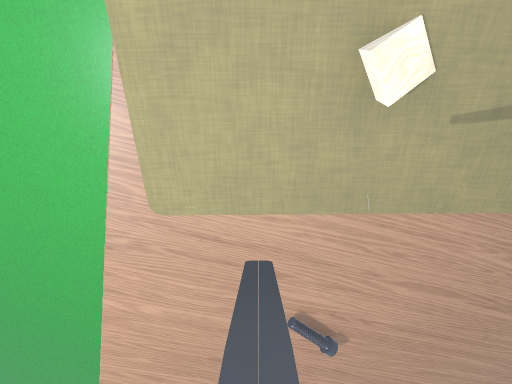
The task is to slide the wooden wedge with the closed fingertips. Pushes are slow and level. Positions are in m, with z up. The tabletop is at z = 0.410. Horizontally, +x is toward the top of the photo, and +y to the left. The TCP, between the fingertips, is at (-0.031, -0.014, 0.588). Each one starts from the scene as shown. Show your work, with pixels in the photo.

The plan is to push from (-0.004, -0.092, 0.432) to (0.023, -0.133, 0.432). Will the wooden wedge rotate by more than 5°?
Center of mass: (393, 65)
Path: (342, 129) to (391, 99)
Looking along the push, its line passes 0.022 m right of the center of mass.
Pushing on the right turns it counterclockwise.
Answer: Yes.

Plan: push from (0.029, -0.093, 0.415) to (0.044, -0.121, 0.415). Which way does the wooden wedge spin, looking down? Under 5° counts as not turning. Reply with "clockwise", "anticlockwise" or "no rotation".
Center of mass: (393, 65)
Path: (343, 89) to (375, 72)
The line of the push goes through the center of mass.
That leaves almost no lever to turn it.
Answer: no rotation

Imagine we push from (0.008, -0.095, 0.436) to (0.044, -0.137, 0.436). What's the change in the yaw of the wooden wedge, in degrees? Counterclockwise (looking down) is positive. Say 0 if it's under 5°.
Center of mass: (393, 65)
Path: (348, 117) to (403, 75)
Looking along the push, its line passes 0.008 m right of the center of mass.
Pushing on the right turns it counterclockwise.
Answer: 32
